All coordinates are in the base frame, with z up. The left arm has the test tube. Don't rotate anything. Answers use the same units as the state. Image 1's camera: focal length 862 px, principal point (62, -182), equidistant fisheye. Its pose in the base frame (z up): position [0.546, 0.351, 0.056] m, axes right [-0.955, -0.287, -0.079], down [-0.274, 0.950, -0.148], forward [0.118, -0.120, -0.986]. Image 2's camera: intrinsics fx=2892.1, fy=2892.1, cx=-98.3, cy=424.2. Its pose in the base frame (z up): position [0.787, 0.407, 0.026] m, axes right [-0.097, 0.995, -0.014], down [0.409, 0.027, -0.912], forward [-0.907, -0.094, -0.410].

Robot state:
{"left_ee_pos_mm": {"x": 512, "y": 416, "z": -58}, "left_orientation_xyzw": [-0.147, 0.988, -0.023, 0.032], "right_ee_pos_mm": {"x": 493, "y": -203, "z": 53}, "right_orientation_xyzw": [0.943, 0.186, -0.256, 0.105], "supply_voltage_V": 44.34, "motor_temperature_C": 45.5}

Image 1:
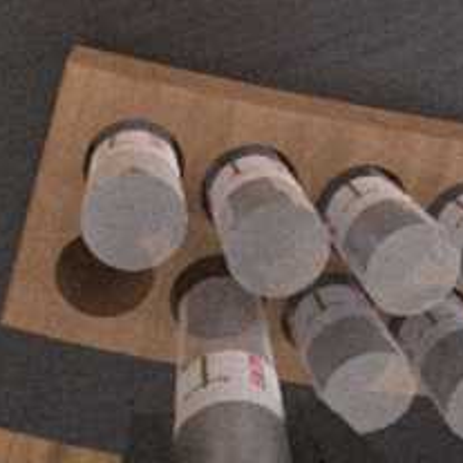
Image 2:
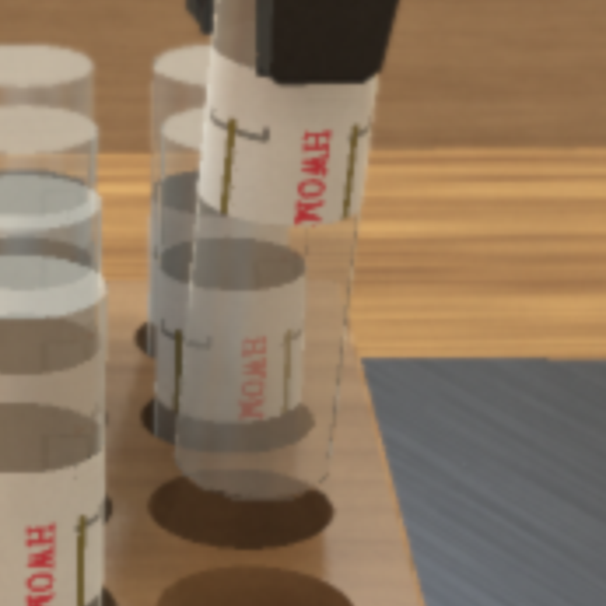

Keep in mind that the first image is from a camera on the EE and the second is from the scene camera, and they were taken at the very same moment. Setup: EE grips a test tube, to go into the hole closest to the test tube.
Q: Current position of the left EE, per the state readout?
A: {"x": 512, "y": 416, "z": -58}

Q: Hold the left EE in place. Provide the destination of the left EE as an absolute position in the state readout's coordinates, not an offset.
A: {"x": 512, "y": 416, "z": -58}
